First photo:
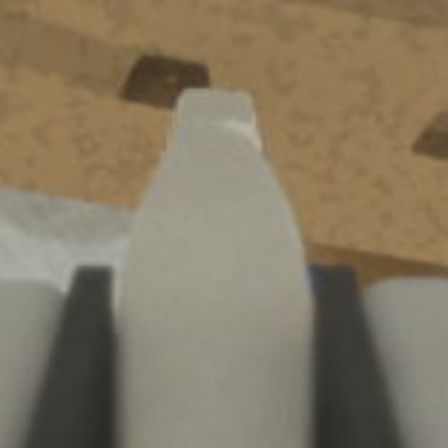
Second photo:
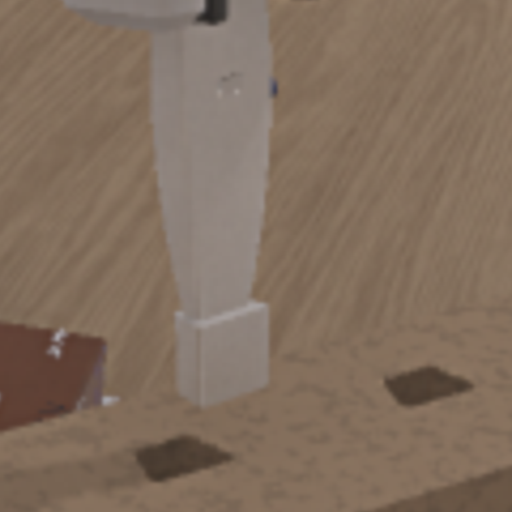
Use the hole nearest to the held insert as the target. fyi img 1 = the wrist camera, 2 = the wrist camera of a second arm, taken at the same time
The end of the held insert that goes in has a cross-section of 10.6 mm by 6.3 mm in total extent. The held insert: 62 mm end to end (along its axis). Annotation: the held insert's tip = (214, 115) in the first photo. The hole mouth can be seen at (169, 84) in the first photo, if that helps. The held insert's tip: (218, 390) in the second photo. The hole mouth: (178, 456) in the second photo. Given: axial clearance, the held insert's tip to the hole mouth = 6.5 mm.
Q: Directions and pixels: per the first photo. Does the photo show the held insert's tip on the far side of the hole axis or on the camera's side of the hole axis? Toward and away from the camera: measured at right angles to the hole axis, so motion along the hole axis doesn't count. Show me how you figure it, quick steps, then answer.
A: The first photo: leading end at (214, 115), hole at (169, 84)
The second photo: leading end at (218, 390), hole at (178, 456)
Let g be the gap along the axis, d the offset away from the first photo's camera, and s the offset to the right in the first photo
s ≈ 5.6 mm
In the first photo it looks 2.5 mm out along the axis: 0.52 g + 0.85 d - 0.04 s = 2.5
In the second photo it looks 7.8 mm out along the axis: 0.86 g - 0.38 d + 0.35 s = 7.8
Solving: g = 6.5 mm, d = -0.7 mm
Answer: Camera's side
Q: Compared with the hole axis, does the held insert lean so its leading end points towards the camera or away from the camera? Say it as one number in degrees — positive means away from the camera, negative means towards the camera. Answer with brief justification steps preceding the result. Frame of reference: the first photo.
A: If it were straight, the held insert would be seen about 33° from end-on
It's seen about 21° from end-on
Its rear end leans 33 - 21 = 12° towards the camera, so its leading end points away from the camera
Answer: 12
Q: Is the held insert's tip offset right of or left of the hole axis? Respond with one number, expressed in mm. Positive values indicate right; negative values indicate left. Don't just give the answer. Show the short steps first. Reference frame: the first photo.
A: Leading end at (214, 115), hole at (169, 84)
Gap along the axis ≈ 6.5 mm
Pushed straight in, it lands at (217, 84)
Its miss has a component of 47.6 px right
Scale that way ≈ 8.45 px/mm
Offset = 47.6 / 8.45 = 5.6 mm
Answer: 5.6
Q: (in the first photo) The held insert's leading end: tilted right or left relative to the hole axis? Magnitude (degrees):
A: 1 deg left
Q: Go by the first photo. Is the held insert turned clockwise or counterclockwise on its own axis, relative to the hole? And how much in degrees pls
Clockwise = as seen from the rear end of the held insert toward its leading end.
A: 7 deg counterclockwise
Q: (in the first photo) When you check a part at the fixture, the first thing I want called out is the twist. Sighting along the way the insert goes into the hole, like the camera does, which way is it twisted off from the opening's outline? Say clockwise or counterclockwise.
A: counterclockwise
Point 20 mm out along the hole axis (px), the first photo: (151, 192)
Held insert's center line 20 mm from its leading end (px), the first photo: (214, 198)
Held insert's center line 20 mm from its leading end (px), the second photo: (214, 217)
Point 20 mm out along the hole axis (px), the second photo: (196, 297)
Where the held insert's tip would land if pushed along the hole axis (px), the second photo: (212, 440)
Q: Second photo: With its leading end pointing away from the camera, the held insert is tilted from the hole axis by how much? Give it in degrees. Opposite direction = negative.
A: -9
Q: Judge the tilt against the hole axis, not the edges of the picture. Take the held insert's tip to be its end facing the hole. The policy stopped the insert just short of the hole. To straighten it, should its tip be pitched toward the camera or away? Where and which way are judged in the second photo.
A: Its tip should be pitched away from the camera.
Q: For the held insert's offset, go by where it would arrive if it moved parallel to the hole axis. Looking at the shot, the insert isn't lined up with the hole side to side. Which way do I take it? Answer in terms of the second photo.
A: Left
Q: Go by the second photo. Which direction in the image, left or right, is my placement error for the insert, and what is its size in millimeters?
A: Right, 3.6 mm
